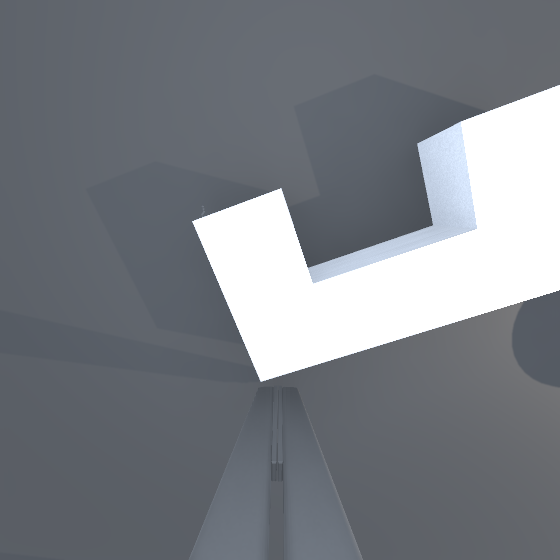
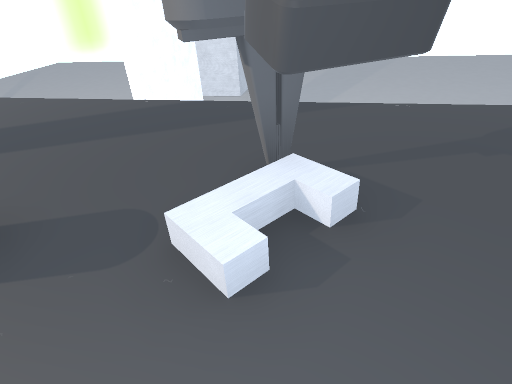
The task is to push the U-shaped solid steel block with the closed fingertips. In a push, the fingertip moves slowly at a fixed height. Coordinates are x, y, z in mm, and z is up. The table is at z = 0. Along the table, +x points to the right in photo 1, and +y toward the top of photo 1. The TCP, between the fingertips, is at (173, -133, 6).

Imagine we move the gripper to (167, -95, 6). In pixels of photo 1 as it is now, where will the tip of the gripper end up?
(261, 292)

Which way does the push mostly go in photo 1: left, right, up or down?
up

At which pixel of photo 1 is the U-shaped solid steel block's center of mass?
(381, 261)

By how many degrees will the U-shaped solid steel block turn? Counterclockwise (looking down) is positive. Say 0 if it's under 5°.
-20

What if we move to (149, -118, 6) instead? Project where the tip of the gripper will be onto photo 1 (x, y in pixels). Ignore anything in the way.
(209, 354)
